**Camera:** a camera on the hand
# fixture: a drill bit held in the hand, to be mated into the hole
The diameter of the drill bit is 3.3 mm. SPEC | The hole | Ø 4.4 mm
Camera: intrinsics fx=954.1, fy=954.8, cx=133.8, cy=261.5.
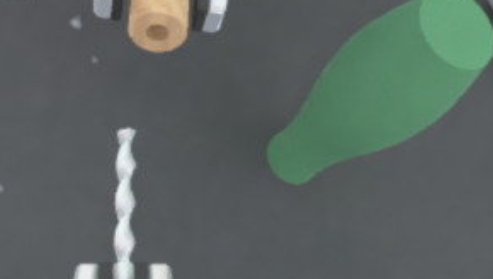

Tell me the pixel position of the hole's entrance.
[157, 32]
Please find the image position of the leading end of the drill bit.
[126, 131]
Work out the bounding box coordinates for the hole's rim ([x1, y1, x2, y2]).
[145, 24, 169, 41]
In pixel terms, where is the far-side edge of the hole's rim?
[156, 40]
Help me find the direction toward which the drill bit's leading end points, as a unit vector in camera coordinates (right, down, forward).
[0.01, -0.79, 0.61]
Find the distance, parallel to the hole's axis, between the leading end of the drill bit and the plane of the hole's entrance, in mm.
23 mm
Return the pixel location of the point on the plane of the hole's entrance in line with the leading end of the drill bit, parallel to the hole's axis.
[136, 32]
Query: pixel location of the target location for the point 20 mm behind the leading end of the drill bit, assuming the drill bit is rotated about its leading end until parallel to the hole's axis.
[117, 229]
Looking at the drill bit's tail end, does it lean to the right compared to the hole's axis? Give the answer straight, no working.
yes
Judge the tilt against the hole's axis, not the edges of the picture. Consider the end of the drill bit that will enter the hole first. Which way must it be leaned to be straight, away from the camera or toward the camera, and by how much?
Toward the camera, 7°
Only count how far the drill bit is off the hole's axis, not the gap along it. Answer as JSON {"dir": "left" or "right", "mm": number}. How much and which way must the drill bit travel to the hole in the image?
{"dir": "right", "mm": 4}
